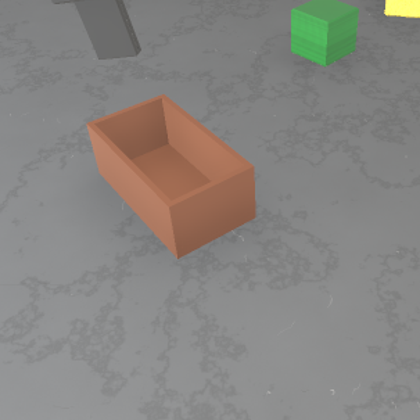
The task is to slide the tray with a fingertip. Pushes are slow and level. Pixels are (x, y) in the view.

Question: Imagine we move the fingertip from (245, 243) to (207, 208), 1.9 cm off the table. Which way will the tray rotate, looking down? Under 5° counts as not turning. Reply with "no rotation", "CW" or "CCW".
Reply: no rotation
